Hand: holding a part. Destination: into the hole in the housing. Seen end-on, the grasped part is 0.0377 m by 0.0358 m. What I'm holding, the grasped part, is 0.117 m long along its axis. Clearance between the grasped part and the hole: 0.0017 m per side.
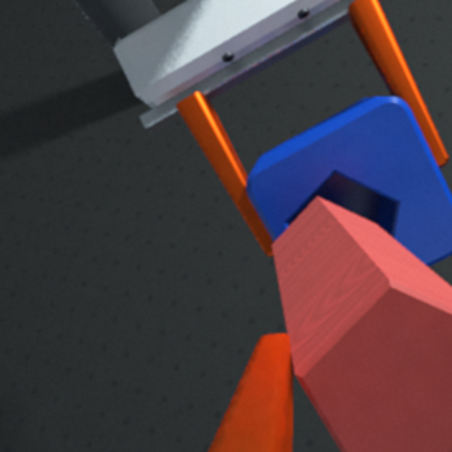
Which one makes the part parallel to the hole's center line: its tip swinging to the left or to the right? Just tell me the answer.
right
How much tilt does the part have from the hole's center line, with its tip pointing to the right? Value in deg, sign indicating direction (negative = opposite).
-3.9
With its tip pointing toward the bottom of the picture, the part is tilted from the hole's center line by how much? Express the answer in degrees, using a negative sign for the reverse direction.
1.6
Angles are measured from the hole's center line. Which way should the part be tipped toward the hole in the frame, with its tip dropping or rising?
rising
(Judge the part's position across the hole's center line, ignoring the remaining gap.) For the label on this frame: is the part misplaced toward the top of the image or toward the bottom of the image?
Bottom
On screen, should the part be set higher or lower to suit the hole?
higher
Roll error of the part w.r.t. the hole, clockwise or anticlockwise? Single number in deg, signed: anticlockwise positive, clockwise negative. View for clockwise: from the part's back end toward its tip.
0.1
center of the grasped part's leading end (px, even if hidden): (326, 250)
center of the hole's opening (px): (345, 230)
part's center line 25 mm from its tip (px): (336, 266)
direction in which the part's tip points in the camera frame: [-0.09, -0.24, 0.97]
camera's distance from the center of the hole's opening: 23.3 cm
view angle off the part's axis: 13.7 degrees
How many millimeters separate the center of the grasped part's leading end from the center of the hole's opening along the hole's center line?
Unclear from nearly end-on: about 0 to 20 mm. A look from the side would help.
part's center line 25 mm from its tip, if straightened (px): (330, 268)
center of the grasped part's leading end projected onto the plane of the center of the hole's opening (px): (325, 243)
